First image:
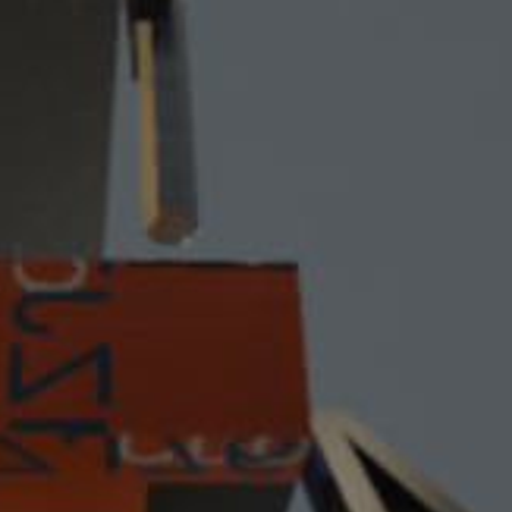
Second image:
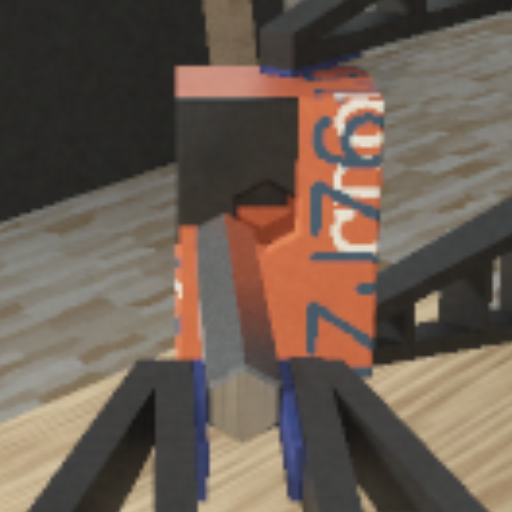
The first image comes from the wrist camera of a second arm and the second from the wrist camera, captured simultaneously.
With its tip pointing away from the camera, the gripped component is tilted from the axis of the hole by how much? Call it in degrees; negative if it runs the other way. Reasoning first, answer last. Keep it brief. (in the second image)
If it were straight, the gripped component would be seen about 18° from end-on
It's seen about 18° from end-on
Its tail end leans 18 - 18 = 0°
Answer: 0

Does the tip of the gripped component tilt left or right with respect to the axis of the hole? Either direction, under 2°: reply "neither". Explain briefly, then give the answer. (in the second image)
Tip at [223, 243]
30 mm back along its center line: [239, 366]
If it were straight, that would be at [236, 362]
The difference has a component of 2.2 px right
At about 13.14 px/mm, that's 2.2 / 13.14 = 0.2 mm
Its tail end leans asin(0.2 / 30) = 0° that way
Answer: neither

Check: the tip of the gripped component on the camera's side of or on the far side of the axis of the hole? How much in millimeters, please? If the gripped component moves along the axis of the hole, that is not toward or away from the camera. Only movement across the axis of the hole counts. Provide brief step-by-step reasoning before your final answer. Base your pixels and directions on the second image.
The second image: tip at [223, 243], hole at [266, 216]
The first image: tip at [171, 232], hole at [156, 327]
Let g be the gap along the axis, d the offset away from the second image's camera, and s the offset to the right in the second image
s ≈ -4.6 mm
In the second image it looks 1.7 mm out along the axis: 0.29 g + 0.96 d + 0.05 s = 1.7
In the first image it looks 10.6 mm out along the axis: 0.84 g + 0.12 d + 0.53 s = 10.6
Solving: g = 15.9 mm, d = -2.8 mm
Answer: 2.8 mm to the camera's side
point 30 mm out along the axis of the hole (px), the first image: [152, 108]
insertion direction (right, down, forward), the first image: [-0.02, 0.88, -0.47]
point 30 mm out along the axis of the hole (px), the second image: [287, 315]
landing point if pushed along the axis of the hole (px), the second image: [218, 197]
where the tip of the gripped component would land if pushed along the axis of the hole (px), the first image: [174, 354]
